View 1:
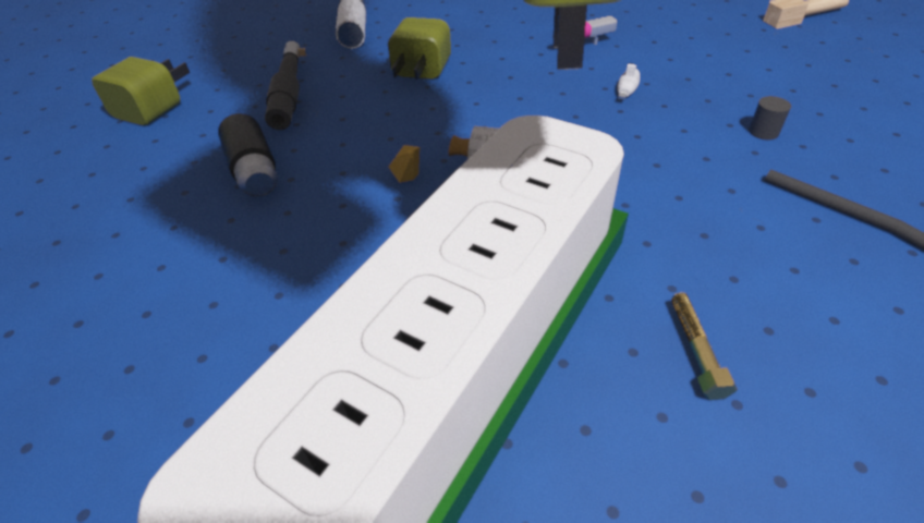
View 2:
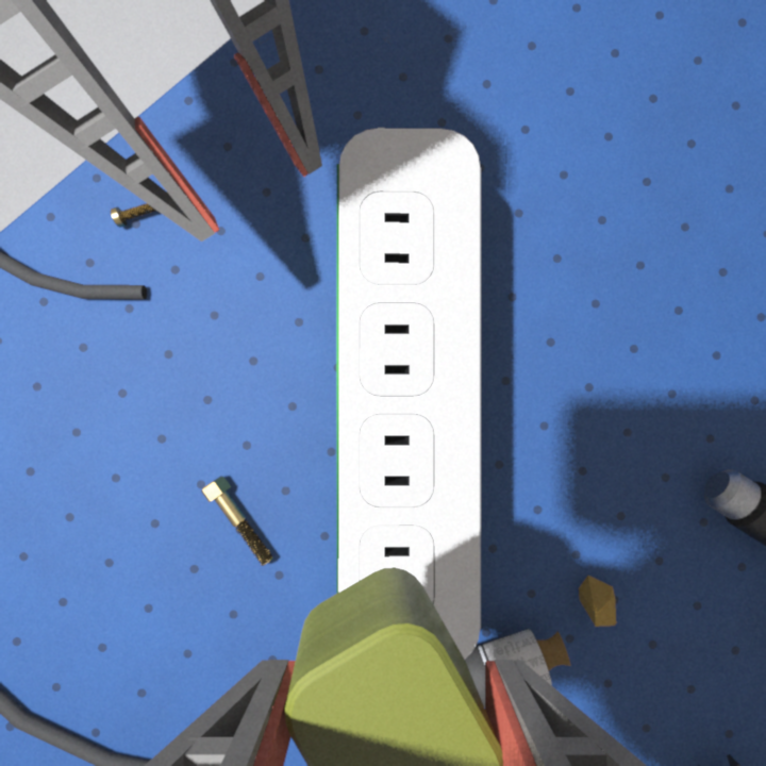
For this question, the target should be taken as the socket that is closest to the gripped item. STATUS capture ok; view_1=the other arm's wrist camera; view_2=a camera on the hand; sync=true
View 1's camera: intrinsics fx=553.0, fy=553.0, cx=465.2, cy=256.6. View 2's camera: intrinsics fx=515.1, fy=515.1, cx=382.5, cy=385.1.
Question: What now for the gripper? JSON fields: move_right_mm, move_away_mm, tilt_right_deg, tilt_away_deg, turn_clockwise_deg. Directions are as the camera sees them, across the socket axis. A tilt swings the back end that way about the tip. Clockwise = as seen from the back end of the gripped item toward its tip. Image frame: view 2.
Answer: {"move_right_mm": 4.9, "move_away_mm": 6.2, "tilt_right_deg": -2, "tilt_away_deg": 0, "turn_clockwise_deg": 29}

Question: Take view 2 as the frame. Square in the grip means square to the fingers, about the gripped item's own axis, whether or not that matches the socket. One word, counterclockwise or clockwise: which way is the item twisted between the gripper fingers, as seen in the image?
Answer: counterclockwise

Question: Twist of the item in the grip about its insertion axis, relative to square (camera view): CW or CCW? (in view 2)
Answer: CCW
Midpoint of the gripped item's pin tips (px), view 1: (567, 57)
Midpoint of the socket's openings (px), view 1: (546, 172)
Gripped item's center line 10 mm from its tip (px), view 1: (569, 18)
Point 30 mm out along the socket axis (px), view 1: (554, 86)
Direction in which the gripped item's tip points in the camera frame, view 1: [0.07, 0.71, 0.70]
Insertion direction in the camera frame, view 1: [0.04, 0.70, 0.71]
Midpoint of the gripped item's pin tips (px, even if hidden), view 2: (381, 613)
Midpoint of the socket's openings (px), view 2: (396, 572)
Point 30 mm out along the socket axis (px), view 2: (401, 614)
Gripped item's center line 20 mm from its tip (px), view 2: (386, 658)
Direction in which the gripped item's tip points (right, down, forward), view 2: [-0.06, 0.00, 1.00]
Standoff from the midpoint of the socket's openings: 42 mm
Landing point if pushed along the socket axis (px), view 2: (379, 553)
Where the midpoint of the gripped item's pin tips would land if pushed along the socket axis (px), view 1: (554, 187)

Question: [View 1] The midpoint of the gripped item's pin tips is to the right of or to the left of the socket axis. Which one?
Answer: Right

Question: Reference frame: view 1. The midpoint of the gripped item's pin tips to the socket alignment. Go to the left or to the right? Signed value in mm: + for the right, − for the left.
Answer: -3

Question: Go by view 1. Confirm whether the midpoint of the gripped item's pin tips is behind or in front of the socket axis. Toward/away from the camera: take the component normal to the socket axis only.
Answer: In front

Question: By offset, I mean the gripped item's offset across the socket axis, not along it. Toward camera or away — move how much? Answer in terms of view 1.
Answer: 7 mm away from the camera.

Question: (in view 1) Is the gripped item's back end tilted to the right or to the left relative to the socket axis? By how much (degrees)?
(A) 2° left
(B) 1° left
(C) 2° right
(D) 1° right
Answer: A
